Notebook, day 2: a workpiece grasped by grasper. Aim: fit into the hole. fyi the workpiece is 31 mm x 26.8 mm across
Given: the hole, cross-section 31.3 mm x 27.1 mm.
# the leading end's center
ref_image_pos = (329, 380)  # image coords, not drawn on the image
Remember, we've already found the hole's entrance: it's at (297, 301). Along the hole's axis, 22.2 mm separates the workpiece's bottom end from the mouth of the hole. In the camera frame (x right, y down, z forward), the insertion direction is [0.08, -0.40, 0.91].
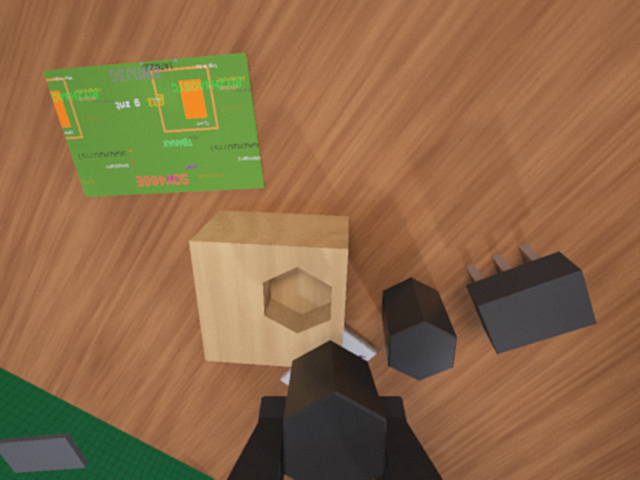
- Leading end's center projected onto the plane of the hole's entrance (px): (332, 340)
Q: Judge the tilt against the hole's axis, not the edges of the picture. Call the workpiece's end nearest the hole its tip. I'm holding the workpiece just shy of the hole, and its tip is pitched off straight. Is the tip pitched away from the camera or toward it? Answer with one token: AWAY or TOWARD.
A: AWAY
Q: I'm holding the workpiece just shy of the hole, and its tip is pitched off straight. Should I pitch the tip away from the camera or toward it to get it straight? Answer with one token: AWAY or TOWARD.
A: TOWARD
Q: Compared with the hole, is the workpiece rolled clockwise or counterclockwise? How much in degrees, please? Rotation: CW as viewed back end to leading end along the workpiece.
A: Counterclockwise, 1°
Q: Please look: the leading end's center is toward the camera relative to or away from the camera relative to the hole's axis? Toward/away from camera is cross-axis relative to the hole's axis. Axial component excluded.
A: Away
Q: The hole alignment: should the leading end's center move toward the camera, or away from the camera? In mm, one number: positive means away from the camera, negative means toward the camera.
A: -16.2
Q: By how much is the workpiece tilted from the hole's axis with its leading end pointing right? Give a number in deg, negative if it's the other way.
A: -3
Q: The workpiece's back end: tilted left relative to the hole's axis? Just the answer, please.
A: No
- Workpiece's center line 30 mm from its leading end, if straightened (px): (323, 460)
